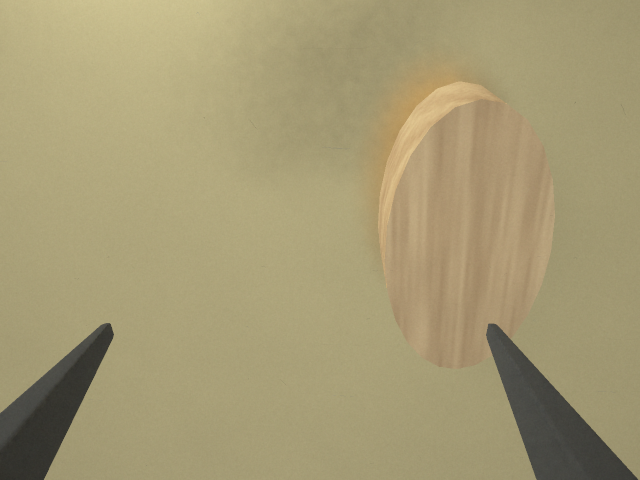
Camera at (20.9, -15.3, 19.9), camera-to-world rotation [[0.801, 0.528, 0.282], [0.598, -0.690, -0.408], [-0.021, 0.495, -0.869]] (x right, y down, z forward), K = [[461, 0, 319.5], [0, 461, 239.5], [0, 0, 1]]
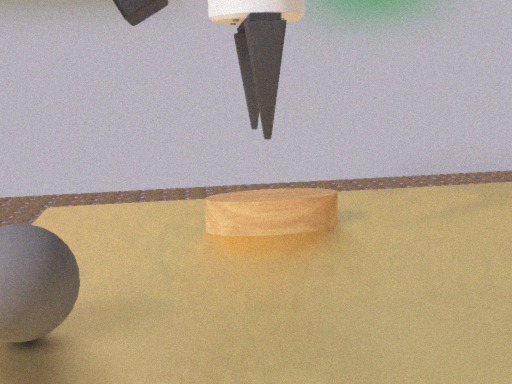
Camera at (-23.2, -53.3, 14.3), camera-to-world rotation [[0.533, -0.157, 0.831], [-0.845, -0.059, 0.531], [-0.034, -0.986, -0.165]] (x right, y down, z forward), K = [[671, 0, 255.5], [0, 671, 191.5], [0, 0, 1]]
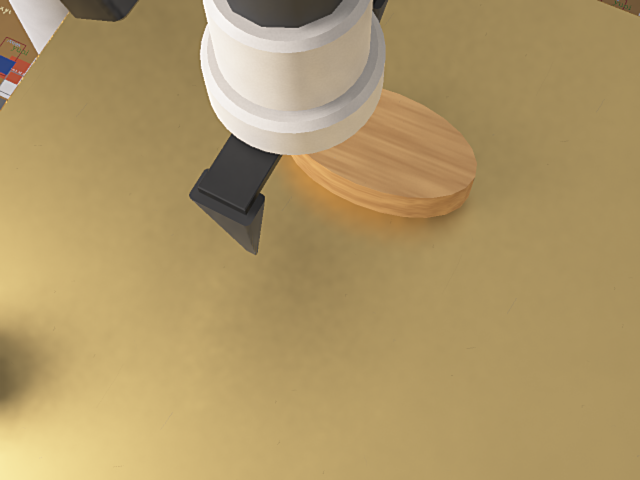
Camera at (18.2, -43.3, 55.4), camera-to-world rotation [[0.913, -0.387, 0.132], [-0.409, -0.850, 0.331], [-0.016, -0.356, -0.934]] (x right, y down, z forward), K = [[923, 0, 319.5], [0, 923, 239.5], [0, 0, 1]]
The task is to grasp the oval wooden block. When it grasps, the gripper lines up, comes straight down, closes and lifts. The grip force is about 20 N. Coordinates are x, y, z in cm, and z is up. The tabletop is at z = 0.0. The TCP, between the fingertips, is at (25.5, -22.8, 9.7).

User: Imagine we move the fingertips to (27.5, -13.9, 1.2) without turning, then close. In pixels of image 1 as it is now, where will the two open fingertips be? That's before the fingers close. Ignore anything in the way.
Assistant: (347, 64) and (632, 60)

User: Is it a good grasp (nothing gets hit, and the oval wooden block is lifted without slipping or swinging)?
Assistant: No
